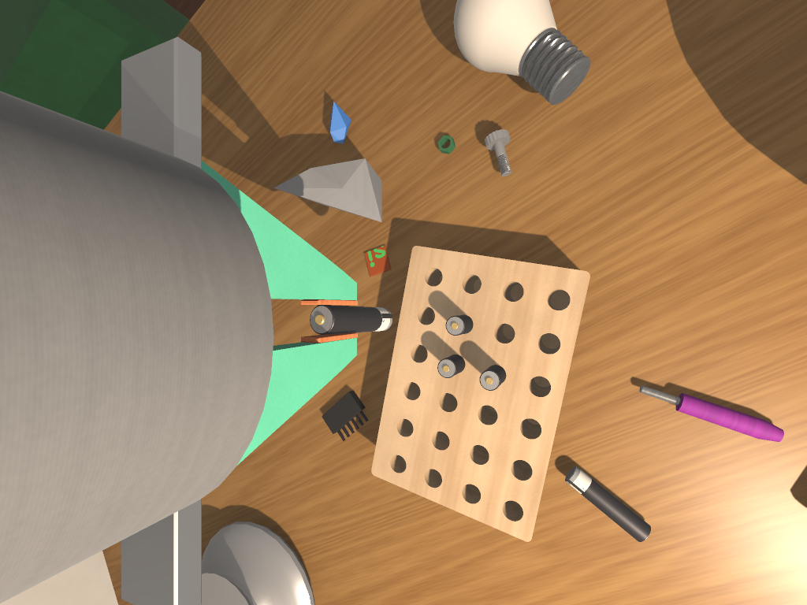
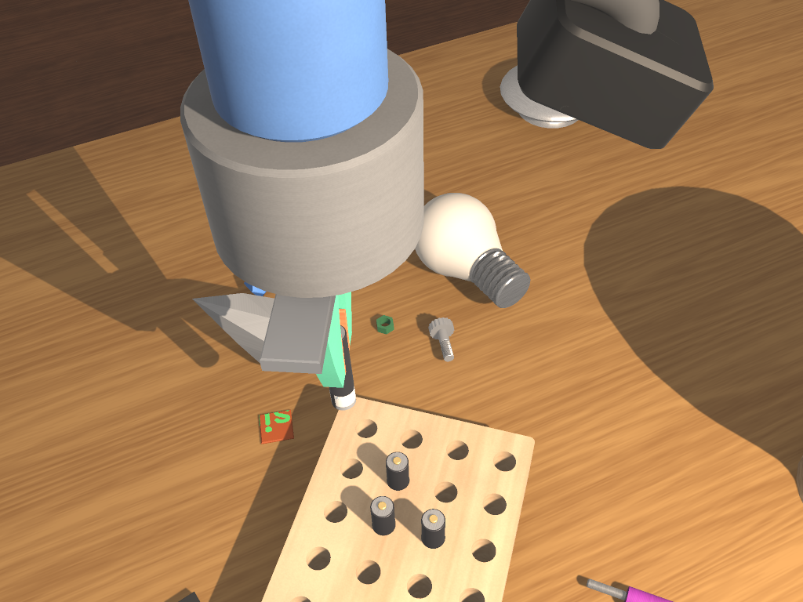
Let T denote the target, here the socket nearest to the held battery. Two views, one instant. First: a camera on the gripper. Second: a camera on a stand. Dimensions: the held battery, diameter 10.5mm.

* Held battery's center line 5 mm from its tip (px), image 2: (342, 393)
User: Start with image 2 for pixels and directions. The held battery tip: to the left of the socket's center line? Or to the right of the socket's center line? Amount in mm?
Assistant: Right, 0.8 mm
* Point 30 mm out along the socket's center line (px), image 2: (346, 435)
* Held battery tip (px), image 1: (382, 319)
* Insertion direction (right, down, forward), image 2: [0.02, 0.66, 0.75]
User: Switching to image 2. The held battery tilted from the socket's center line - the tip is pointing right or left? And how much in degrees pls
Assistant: Right, 1 degree
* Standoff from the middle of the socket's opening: 57.8 mm
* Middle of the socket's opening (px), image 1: (426, 315)
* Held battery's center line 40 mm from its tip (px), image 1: (328, 319)
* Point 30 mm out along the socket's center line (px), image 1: (405, 317)
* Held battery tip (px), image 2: (343, 400)
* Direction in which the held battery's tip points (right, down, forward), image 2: [0.05, 0.68, 0.73]
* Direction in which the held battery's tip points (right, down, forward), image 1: [0.42, 0.03, 0.91]
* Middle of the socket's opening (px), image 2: (351, 468)
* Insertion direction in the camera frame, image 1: [0.40, 0.00, 0.92]
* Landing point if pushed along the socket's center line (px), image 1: (427, 316)
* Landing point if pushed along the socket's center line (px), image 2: (353, 468)
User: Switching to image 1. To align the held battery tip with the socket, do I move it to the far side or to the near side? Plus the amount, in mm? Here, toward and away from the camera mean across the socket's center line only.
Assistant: Far side, 0.8 mm
